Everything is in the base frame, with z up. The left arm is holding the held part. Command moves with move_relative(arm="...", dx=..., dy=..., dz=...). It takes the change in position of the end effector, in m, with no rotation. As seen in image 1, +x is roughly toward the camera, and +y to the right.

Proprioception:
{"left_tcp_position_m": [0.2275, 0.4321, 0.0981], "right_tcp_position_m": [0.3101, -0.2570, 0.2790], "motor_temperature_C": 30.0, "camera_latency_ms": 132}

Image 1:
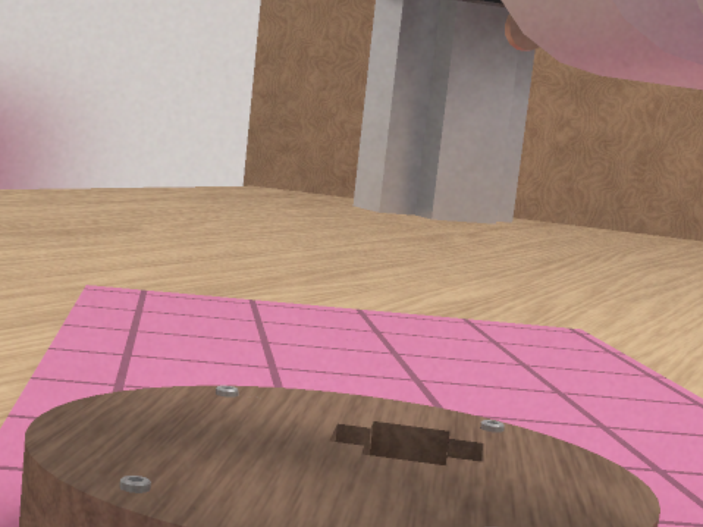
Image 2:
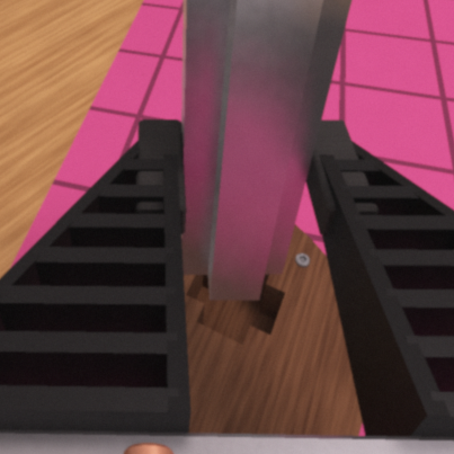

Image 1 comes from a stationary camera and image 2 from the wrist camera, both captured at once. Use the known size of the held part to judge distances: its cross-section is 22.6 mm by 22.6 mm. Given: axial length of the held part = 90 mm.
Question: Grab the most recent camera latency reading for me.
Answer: 132 ms

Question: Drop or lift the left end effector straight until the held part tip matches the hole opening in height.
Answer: move_relative(arm="left", dx=0.0000, dy=0.0000, dz=-0.0398)
